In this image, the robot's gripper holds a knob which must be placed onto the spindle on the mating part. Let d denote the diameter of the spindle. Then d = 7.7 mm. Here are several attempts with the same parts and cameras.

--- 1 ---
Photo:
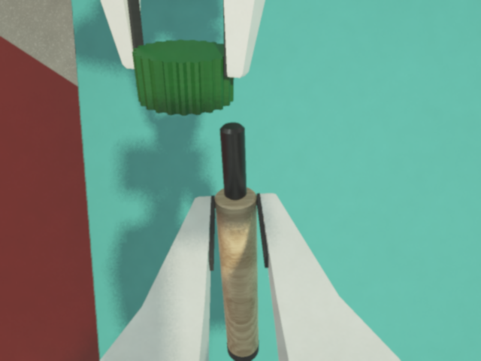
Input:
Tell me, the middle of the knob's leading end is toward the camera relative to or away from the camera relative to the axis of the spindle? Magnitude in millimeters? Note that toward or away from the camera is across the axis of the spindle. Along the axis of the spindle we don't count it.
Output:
away, 26 mm
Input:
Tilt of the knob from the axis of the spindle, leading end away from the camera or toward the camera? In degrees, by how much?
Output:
away, 2 degrees

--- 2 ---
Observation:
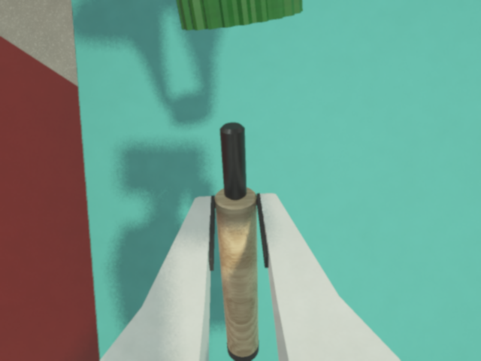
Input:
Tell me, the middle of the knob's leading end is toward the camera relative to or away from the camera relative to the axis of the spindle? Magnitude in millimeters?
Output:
away, 8 mm
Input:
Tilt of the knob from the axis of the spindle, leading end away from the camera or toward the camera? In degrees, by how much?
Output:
toward, 2 degrees

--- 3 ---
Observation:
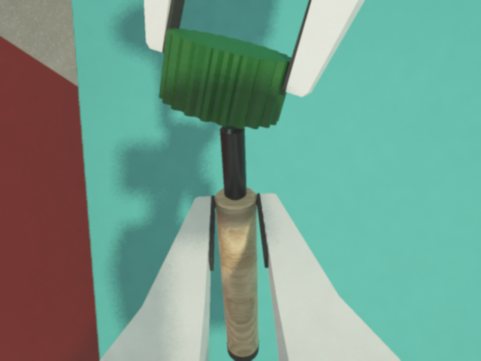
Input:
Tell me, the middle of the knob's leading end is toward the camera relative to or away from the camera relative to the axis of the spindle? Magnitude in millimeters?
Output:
toward, 4 mm
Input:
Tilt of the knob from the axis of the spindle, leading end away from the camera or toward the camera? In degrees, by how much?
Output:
toward, 3 degrees

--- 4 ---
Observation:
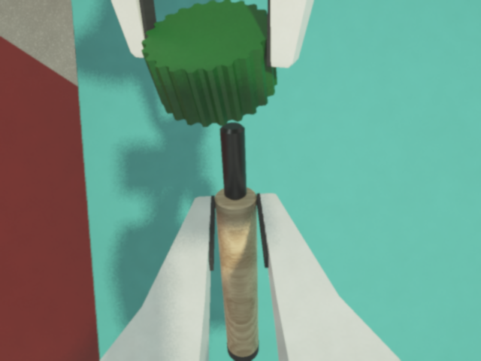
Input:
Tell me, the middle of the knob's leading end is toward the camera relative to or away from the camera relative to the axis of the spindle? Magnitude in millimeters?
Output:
away, 1 mm
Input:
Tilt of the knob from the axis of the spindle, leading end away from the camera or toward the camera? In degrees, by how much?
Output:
away, 20 degrees

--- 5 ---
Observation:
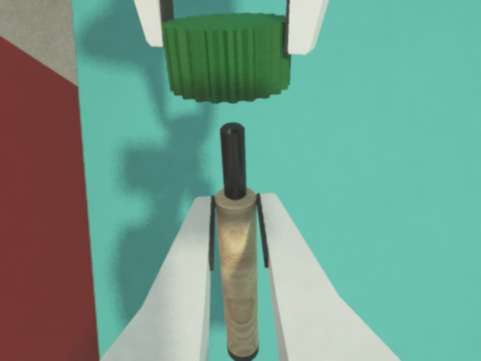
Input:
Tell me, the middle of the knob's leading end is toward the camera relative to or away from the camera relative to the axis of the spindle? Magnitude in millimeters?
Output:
0 mm
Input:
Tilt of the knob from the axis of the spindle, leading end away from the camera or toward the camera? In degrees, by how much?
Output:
0 degrees

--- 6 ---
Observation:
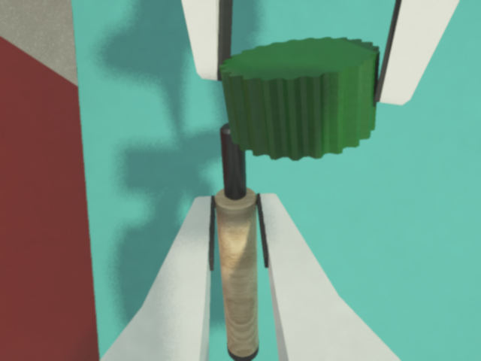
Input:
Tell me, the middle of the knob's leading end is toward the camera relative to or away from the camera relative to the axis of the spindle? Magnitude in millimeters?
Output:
toward, 20 mm
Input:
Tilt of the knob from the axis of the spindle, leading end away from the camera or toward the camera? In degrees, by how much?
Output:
away, 1 degree

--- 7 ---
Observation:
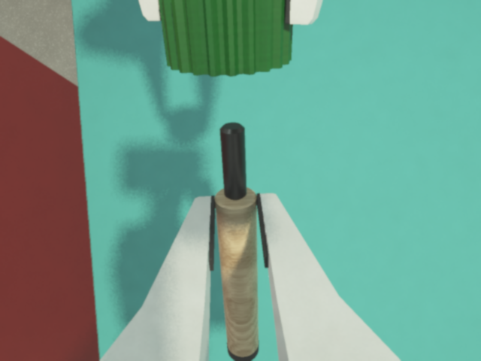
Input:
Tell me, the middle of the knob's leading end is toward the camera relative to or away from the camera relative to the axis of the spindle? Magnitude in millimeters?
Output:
0 mm
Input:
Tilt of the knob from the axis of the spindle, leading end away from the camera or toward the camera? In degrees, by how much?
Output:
0 degrees
